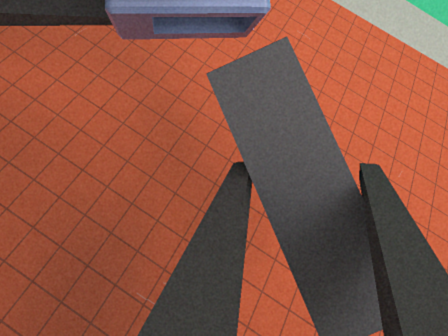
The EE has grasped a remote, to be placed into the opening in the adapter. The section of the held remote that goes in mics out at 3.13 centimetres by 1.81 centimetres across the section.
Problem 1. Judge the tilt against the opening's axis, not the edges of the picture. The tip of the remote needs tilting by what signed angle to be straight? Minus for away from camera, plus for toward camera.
-3°
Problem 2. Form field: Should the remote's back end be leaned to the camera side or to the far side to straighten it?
The back end should be leaned 3° to the camera side.
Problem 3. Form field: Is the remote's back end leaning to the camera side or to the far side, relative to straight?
The back end leans 3° to the far side.
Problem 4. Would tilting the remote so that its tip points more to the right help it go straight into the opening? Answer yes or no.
yes
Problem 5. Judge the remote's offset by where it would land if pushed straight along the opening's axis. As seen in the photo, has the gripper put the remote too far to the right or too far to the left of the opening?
It has put it too far to the right.
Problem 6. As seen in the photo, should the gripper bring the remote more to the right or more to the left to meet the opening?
It should bring it more to the left.
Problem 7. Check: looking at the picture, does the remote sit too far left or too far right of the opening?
Too far right
